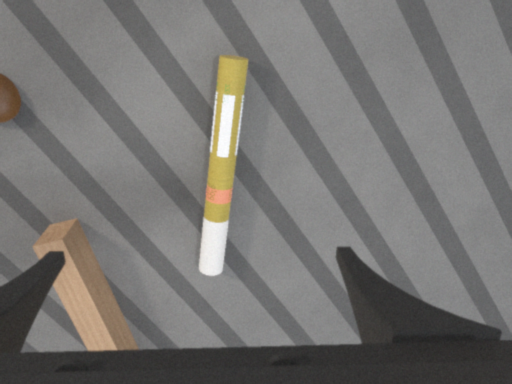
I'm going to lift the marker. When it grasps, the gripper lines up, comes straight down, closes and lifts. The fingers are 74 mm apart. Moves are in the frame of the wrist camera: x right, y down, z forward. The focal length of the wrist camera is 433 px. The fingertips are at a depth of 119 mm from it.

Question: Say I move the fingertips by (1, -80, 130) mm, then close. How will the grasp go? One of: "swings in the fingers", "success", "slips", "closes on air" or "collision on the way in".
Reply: success

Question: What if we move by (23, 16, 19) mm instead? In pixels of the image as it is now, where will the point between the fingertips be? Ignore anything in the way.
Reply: (282, 297)

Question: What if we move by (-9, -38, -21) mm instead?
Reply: (152, 101)
